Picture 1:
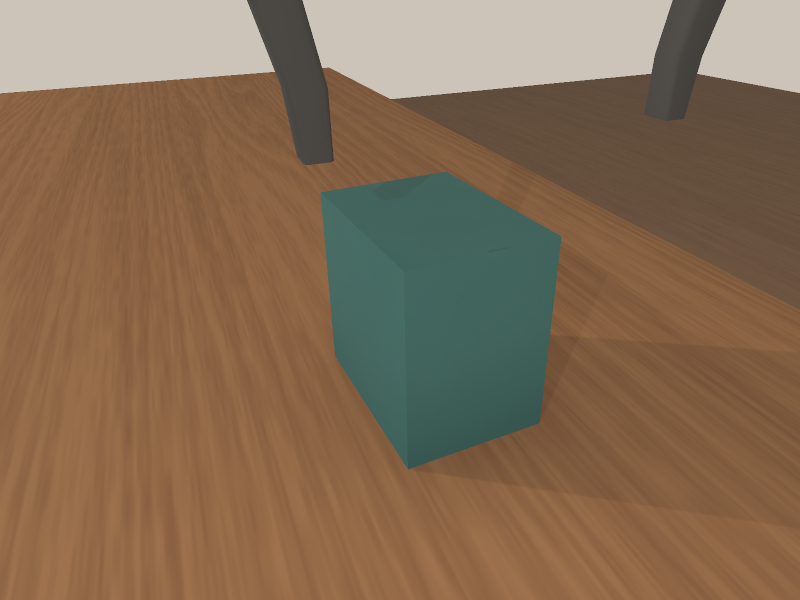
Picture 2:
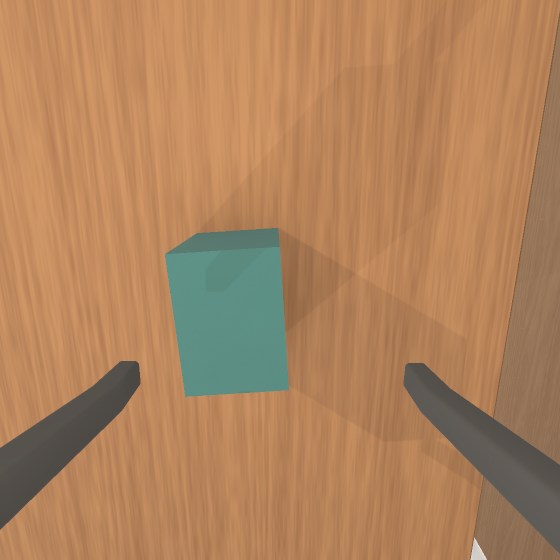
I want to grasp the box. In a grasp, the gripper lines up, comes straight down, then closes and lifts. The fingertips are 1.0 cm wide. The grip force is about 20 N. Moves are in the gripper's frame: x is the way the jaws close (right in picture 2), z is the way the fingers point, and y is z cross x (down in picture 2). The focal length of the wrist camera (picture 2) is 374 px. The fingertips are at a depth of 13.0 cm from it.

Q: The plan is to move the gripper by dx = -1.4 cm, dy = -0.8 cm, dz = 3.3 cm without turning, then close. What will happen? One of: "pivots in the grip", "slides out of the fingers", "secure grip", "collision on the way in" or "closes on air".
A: secure grip

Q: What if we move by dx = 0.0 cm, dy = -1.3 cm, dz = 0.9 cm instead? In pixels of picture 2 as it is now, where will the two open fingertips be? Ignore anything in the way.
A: (145, 328) and (399, 330)

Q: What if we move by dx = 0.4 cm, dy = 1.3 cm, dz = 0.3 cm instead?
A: (156, 401) and (409, 402)

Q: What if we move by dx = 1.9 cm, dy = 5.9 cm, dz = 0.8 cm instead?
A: (205, 495) and (430, 496)
